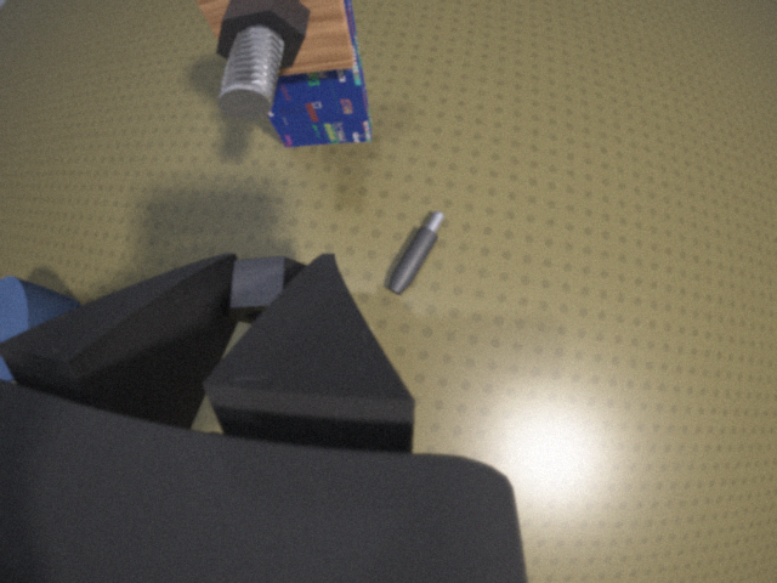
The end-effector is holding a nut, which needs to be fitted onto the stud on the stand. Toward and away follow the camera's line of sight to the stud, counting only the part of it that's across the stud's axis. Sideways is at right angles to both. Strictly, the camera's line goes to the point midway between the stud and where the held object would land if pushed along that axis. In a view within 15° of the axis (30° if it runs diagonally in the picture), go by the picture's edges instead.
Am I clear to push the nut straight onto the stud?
Not yet. Tilt the nut's tail end 7° to the far side, pivoting on its leading end. Shift the nut 14.6 mm left and 25.8 mm to the near side. Then guide it straight on.
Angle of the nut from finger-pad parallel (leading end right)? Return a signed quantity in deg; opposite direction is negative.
-5
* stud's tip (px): (244, 105)
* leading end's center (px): (274, 273)
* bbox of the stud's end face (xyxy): [218, 88, 269, 119]
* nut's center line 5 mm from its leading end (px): (273, 289)
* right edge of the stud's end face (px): (269, 107)
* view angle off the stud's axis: 53°
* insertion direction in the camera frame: [-0.01, -0.98, 0.18]
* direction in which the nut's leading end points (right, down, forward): [-0.04, -0.96, 0.29]
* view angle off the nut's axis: 70°
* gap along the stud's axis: 40.4 mm
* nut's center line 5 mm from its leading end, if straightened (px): (273, 289)
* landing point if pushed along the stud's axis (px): (284, 155)
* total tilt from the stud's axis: 7°
